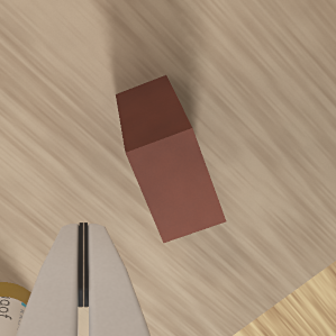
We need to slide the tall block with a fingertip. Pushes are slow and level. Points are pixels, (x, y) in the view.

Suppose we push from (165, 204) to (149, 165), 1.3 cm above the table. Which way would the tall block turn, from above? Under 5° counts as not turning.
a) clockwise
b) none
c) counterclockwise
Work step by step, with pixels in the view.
In the view, it goes mostly up.
The center of mass is at (165, 151). Projected to the push's height, it's at (158, 131).
The push's line passes left of the center of mass.
Pushing up, left of the center of mass, turns it clockwise.
Answer: a
